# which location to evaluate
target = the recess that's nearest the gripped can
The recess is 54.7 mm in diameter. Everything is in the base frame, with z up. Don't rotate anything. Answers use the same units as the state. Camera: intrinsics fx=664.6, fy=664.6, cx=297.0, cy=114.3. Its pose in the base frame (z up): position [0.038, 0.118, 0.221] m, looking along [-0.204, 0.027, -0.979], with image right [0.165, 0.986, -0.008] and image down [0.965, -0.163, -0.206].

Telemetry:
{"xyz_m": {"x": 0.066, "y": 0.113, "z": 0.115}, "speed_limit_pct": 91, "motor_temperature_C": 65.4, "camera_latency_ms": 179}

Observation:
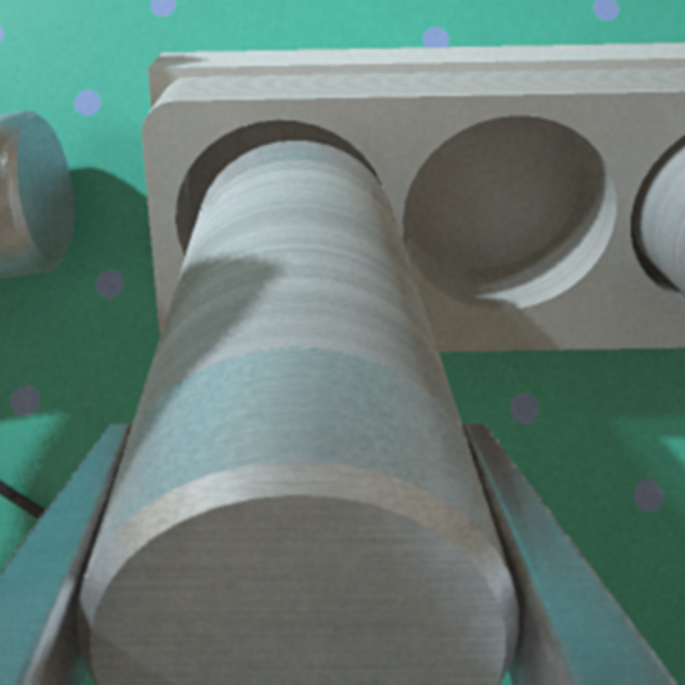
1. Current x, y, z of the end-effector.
{"x": 0.066, "y": 0.113, "z": 0.115}
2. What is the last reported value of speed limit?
91%
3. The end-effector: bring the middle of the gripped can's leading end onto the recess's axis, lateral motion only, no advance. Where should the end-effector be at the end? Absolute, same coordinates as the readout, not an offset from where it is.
{"x": 0.067, "y": 0.109, "z": 0.114}
